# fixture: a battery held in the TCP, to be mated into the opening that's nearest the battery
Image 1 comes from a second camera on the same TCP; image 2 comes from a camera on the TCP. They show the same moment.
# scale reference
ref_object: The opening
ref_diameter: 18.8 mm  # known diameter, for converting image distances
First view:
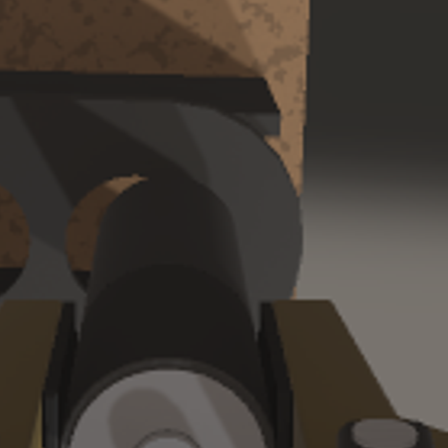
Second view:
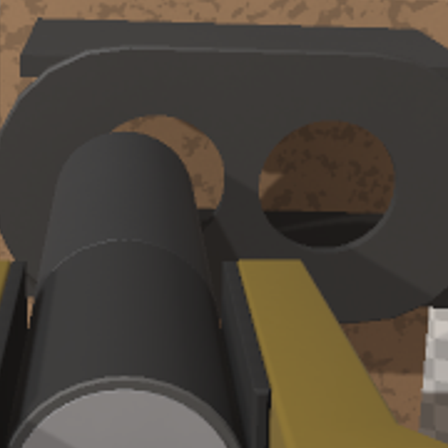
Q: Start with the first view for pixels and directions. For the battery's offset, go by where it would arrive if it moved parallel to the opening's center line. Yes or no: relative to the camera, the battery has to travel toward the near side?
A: No
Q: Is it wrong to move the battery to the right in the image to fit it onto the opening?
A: Yes
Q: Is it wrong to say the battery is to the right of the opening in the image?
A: No
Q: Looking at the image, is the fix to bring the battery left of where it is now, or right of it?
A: The fix is to bring it left.
